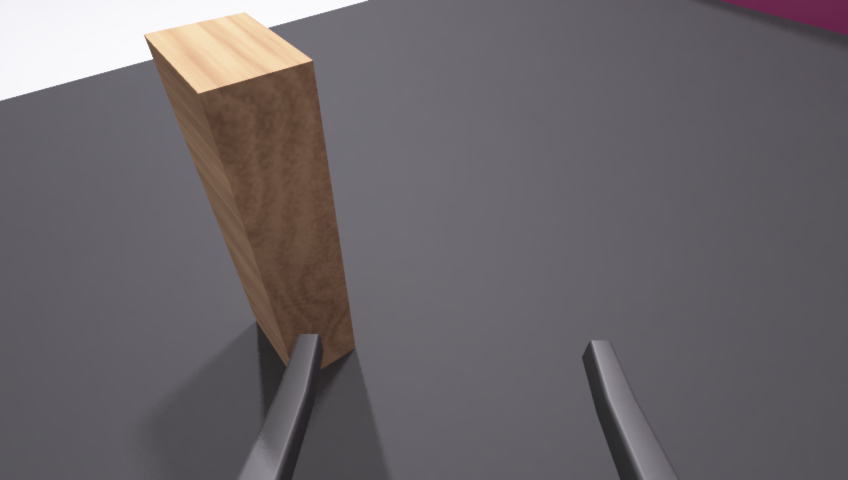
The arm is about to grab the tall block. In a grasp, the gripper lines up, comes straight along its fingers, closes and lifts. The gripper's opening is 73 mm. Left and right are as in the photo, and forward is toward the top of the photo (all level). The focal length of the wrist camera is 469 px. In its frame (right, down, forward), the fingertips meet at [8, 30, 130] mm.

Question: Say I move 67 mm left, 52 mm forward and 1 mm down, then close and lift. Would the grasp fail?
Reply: No

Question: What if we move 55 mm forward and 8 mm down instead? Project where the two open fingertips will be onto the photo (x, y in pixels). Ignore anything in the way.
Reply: [347, 226] and [543, 231]

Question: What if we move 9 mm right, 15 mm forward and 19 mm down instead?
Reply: [365, 336] and [587, 341]

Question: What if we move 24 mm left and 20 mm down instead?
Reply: [251, 378] and [490, 383]

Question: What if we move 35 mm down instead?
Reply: [335, 401] and [557, 406]
